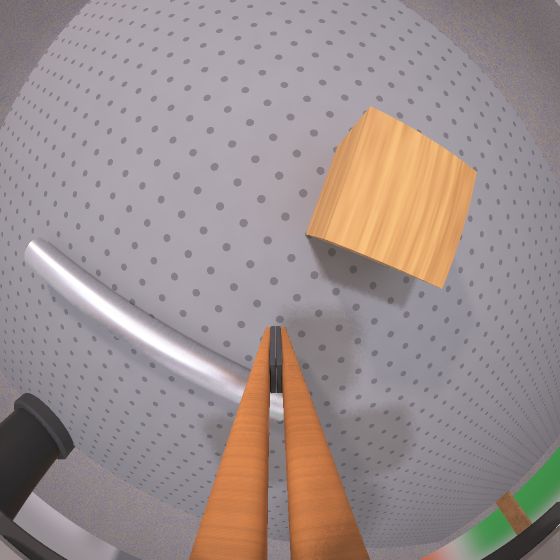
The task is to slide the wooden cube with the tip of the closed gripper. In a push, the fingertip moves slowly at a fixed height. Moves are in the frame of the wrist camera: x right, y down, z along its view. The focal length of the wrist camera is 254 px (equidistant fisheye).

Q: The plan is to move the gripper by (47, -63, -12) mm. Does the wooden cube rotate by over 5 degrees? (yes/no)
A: no
